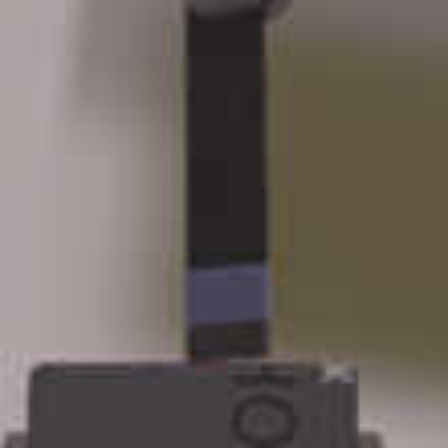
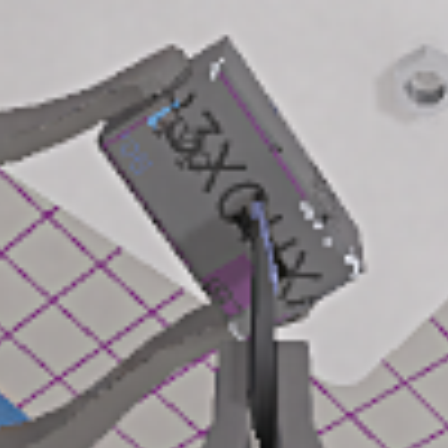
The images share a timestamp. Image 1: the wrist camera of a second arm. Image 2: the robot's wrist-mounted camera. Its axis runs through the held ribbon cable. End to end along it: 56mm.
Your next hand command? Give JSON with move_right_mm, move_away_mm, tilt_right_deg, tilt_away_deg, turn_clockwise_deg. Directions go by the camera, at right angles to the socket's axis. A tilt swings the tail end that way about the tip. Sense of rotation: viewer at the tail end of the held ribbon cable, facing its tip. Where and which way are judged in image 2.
{"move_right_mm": -0.3, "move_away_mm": 3.1, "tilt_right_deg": -1, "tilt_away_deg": 1, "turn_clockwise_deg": -22}
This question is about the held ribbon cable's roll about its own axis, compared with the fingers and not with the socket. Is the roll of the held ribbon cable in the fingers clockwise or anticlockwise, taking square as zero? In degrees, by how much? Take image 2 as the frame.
anticlockwise, 11 degrees
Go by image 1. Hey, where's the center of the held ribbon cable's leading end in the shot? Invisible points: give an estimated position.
[227, 360]
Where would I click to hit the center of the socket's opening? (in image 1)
[249, 375]
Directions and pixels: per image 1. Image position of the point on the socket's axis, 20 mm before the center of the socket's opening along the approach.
[248, 189]
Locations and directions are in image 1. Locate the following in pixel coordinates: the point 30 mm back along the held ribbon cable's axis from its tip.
[225, 94]
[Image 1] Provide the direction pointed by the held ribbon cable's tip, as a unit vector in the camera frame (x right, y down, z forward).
[0.00, 1.00, -0.09]
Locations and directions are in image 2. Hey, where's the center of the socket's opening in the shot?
[261, 246]
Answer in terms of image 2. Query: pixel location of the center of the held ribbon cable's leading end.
[265, 228]
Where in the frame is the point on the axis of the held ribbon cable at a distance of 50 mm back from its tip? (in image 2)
[262, 414]
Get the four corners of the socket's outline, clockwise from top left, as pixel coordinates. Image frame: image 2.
[231, 216], [244, 208], [291, 275], [278, 283]
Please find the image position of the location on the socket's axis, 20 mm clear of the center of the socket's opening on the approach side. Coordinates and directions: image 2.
[257, 311]
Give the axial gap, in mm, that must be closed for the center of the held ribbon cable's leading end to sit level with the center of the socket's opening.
1.9 mm
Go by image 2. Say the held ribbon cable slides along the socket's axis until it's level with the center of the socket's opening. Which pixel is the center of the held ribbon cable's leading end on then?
[265, 222]
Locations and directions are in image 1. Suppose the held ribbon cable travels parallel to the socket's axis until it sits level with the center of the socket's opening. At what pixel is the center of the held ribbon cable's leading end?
[227, 378]
